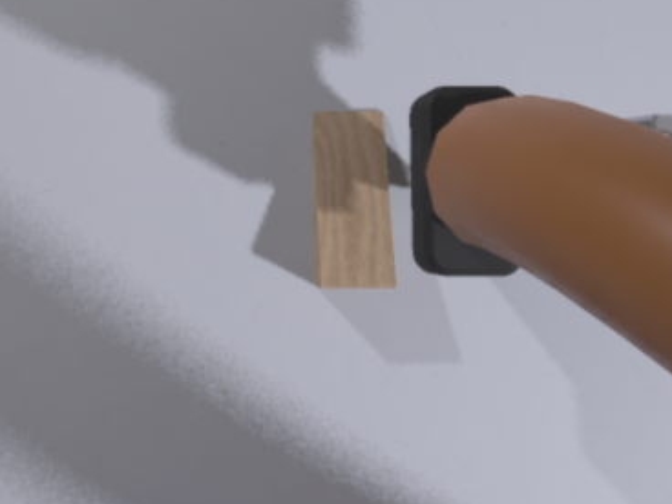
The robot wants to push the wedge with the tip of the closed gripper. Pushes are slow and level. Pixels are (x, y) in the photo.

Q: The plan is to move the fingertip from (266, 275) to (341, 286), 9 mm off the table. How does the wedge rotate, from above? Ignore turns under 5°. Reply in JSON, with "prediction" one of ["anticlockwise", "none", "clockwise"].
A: {"prediction": "anticlockwise"}
